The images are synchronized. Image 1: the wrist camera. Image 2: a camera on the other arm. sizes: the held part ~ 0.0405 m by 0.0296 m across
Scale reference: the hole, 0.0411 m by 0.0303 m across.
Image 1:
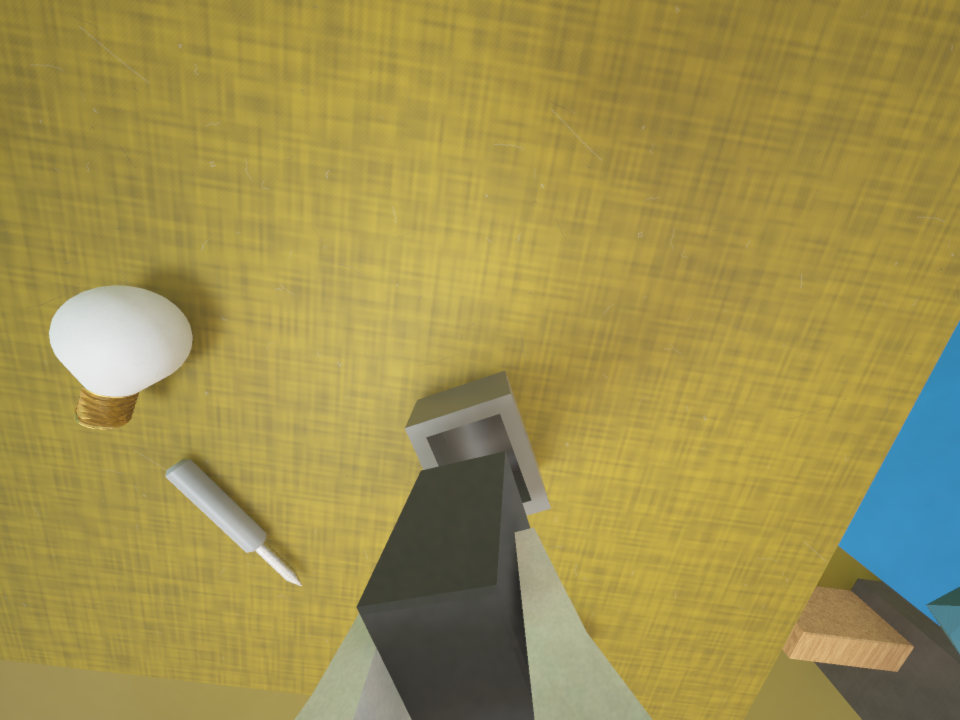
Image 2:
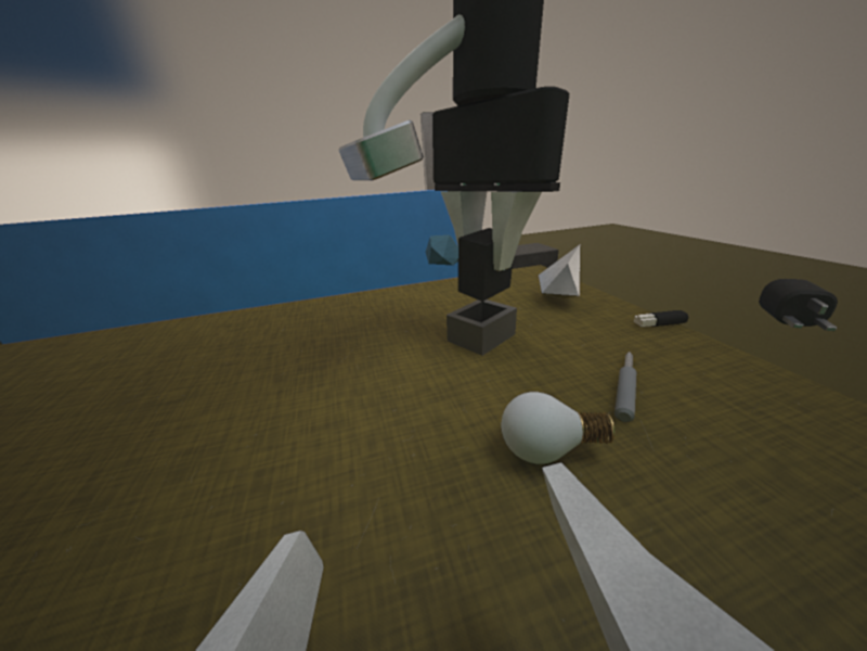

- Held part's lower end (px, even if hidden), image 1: x=480, y=510
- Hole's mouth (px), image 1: x=480, y=469
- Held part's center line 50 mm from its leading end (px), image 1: x=457, y=670
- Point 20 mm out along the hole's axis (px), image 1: x=480, y=503
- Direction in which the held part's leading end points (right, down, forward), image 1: [0.11, -0.26, 0.96]
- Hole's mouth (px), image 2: x=481, y=311
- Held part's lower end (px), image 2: x=484, y=290
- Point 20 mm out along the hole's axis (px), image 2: x=482, y=291
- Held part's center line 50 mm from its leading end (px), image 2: x=487, y=236
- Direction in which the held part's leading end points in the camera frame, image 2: [0.02, 0.85, 0.53]
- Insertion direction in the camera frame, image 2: [0.06, 0.90, 0.44]
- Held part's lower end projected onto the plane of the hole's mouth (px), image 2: x=483, y=310
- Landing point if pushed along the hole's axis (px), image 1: x=480, y=474
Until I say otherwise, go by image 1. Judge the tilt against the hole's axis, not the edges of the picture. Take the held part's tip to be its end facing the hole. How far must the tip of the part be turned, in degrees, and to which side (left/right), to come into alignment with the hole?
6 degrees, left
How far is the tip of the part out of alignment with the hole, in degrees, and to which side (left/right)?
6 degrees, right
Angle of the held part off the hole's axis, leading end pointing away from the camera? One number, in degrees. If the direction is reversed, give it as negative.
1
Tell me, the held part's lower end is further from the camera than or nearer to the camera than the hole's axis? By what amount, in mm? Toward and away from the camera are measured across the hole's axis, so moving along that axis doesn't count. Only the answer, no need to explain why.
Further, 2.3 mm
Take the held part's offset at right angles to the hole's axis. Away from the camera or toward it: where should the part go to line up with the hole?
Toward it
